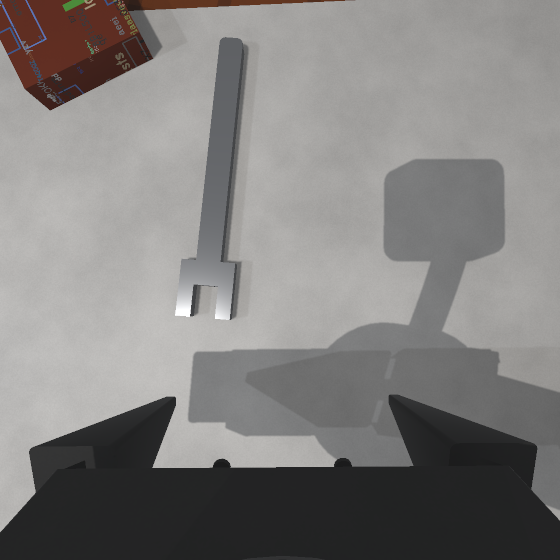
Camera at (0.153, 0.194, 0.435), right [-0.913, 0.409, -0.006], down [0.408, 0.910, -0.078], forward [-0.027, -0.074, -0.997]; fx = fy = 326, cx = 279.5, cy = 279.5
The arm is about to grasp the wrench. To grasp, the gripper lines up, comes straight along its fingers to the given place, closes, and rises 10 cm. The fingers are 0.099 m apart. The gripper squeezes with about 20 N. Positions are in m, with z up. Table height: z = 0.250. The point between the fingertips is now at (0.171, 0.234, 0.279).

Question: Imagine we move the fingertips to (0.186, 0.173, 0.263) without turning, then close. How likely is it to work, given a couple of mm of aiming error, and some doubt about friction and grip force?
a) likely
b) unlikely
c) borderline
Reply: b

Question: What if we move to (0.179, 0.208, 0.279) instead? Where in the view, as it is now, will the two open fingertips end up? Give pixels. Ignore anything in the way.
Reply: (138, 356) and (348, 354)
